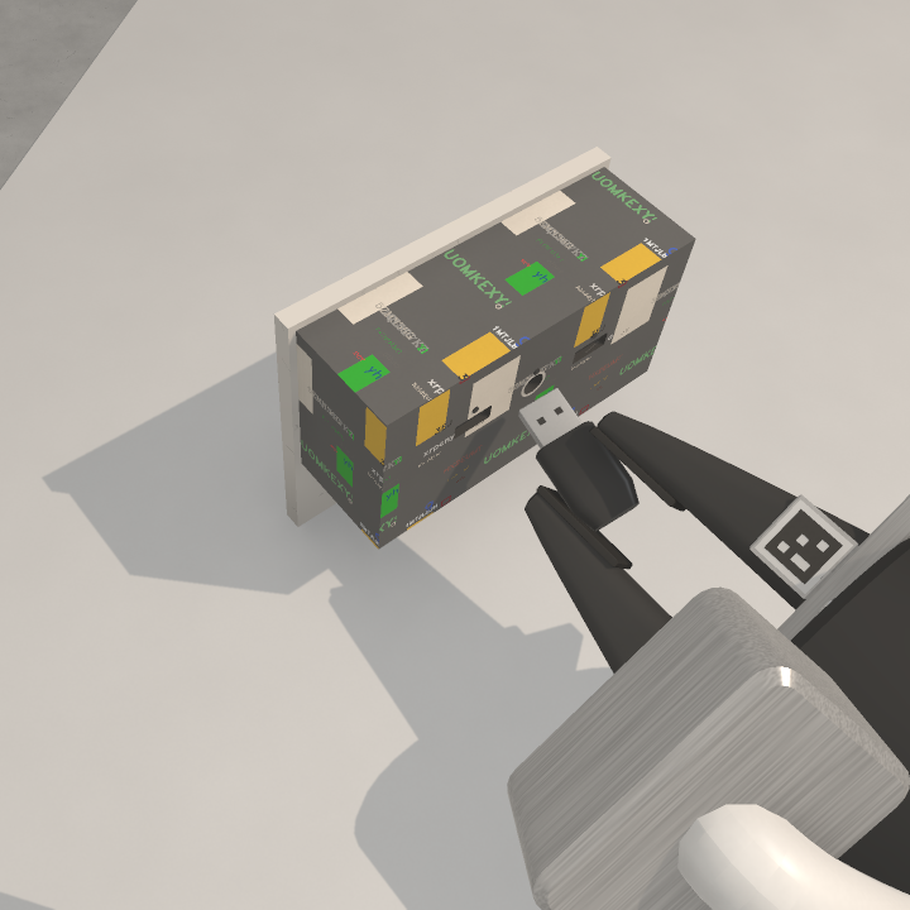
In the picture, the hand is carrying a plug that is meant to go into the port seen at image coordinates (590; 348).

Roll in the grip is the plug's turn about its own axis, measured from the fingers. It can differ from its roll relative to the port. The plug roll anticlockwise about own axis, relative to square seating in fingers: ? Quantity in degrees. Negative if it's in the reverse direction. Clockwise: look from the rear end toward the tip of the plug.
-23
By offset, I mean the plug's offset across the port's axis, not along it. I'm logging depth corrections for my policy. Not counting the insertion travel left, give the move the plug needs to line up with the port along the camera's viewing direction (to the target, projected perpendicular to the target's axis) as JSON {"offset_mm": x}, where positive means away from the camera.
{"offset_mm": 21.0}
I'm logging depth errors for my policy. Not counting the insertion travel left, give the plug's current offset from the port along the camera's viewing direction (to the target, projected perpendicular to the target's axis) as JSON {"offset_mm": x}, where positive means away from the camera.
{"offset_mm": -21.0}
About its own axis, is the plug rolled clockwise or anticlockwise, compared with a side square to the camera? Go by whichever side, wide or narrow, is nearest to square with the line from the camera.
clockwise
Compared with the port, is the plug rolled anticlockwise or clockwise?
anticlockwise
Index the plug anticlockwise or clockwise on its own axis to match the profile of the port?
clockwise
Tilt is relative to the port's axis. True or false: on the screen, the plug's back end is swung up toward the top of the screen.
False
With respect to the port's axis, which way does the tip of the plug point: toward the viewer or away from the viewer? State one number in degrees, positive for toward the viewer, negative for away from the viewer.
+6
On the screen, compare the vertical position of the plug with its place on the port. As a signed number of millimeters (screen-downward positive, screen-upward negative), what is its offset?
+20.0 mm
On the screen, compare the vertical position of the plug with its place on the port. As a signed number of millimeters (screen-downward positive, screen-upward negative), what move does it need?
-20.0 mm
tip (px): (537,401)
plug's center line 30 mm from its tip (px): (602,495)
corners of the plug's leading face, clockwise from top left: (518,409), (557,386), (556,393), (517,415)
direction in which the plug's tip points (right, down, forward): [-0.52, -0.81, 0.28]
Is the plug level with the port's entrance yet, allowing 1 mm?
no
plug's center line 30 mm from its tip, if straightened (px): (618,478)
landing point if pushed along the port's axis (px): (517,382)
